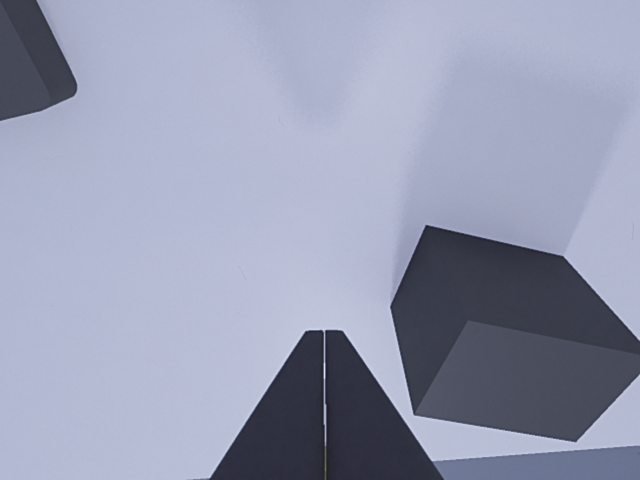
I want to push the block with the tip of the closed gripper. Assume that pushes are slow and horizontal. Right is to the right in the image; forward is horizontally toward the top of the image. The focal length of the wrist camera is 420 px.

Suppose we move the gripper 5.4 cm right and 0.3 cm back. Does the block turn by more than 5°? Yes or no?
Yes

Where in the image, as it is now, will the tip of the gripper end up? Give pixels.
[494, 340]

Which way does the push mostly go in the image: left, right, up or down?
right

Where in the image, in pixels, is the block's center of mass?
[496, 327]
